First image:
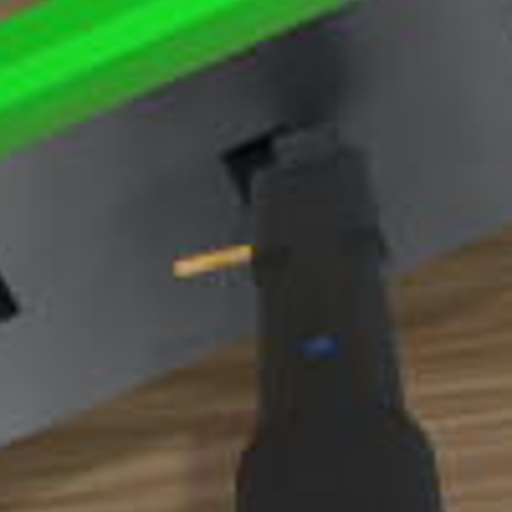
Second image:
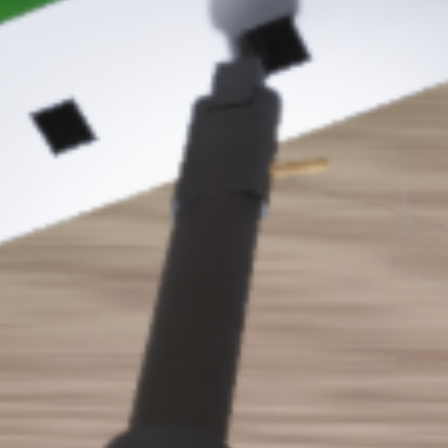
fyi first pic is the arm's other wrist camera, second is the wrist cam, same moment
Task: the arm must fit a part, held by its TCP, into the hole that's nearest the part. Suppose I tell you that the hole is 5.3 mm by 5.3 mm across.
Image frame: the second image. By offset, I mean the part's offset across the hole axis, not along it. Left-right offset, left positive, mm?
2.7 mm

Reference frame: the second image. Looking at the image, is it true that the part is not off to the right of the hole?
Yes

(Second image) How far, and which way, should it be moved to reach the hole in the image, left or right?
2.7 mm right

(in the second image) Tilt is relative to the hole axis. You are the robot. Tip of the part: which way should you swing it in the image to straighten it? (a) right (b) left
a

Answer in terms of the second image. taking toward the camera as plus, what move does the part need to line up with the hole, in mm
+2.9 mm

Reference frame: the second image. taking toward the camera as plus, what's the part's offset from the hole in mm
-2.9 mm

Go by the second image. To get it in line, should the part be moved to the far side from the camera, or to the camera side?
To the camera side, 2.9 mm.

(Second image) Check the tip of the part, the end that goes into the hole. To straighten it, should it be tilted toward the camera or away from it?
Away from it

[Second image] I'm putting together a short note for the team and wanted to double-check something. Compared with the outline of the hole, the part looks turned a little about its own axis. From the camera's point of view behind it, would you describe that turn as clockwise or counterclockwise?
Clockwise

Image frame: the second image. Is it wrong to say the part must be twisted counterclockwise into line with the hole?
No
